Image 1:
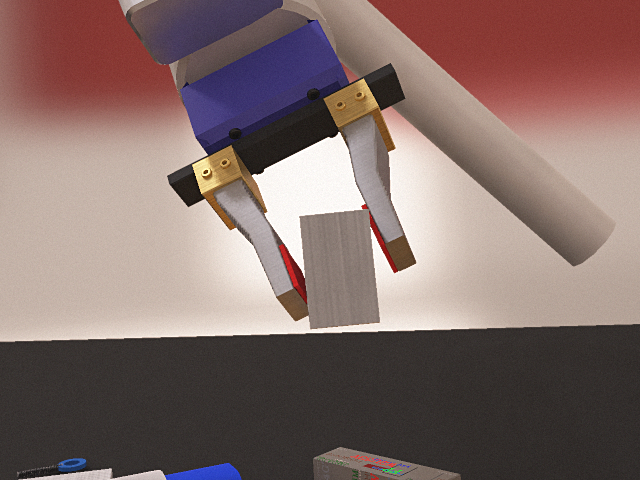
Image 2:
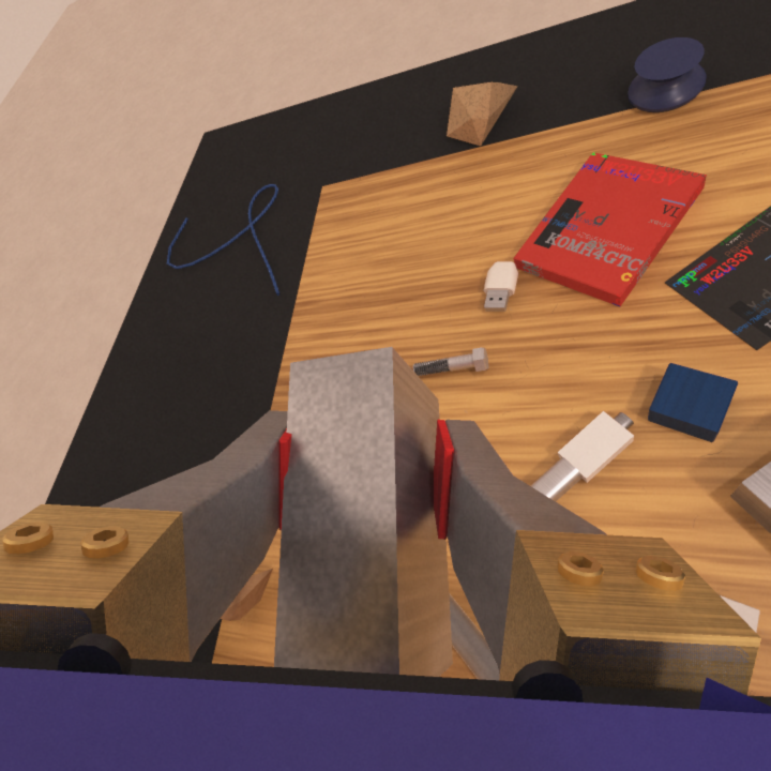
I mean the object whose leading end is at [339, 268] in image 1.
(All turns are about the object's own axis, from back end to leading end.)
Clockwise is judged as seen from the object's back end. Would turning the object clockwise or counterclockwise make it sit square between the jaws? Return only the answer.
Clockwise

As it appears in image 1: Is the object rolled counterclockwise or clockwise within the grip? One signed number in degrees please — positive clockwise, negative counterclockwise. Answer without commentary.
+20.1
